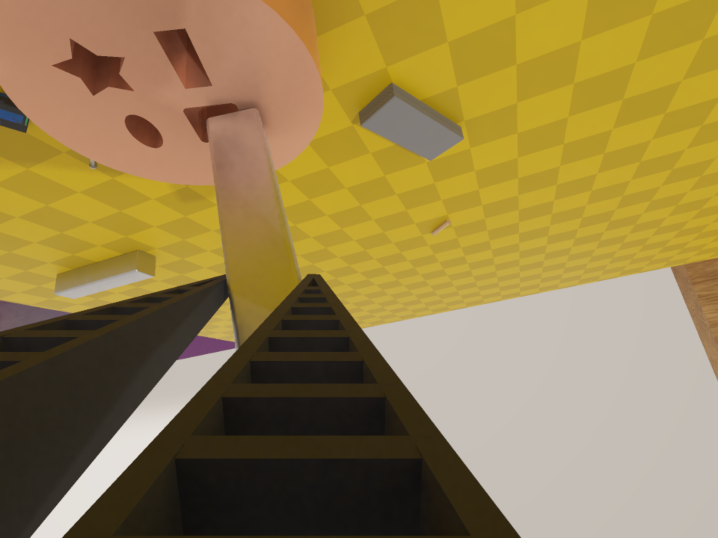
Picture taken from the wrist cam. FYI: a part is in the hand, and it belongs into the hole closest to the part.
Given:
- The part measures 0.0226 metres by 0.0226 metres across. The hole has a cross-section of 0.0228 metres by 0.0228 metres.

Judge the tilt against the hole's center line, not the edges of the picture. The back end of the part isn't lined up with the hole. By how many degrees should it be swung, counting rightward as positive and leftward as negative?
-5.5°

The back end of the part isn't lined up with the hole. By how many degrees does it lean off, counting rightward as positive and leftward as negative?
+5.5°

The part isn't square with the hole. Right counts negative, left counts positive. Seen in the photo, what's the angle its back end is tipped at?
-5.5°

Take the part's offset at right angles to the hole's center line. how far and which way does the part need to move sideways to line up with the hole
9 mm left

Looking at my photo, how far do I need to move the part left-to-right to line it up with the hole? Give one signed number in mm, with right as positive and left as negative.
-9 mm

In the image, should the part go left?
Yes

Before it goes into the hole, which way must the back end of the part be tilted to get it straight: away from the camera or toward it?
The back end must be tilted 13.7° away from the camera.

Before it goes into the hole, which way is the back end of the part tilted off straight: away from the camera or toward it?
The back end is tilted 13.7° toward the camera.
